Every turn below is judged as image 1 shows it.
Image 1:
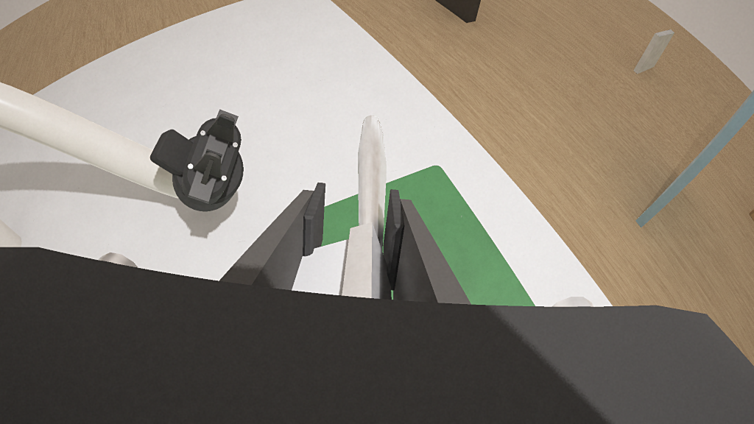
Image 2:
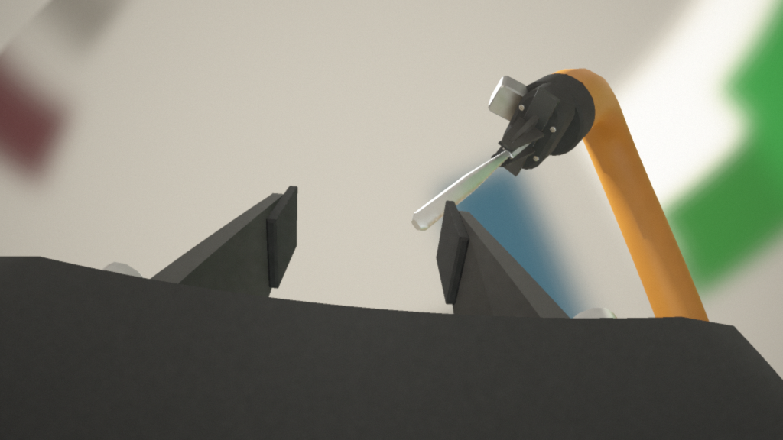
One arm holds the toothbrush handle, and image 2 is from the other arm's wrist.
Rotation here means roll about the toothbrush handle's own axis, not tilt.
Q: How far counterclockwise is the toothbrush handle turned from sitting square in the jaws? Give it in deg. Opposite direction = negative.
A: 23
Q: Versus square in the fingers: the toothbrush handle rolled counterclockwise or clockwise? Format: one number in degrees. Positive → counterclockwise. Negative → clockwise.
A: 23
